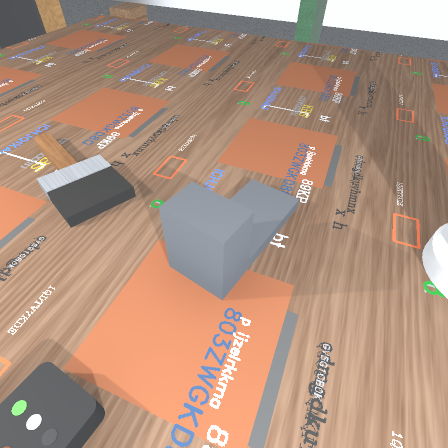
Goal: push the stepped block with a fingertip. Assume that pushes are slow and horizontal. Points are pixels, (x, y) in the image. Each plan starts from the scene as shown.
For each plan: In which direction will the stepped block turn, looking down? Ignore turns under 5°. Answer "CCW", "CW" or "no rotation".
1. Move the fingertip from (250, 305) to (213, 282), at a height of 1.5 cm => CW
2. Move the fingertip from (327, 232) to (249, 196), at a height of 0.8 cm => CCW
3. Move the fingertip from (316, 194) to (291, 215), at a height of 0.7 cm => no rotation
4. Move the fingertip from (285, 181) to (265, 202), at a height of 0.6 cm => no rotation
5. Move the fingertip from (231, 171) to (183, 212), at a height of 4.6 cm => CCW
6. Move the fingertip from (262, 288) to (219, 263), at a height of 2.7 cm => CW
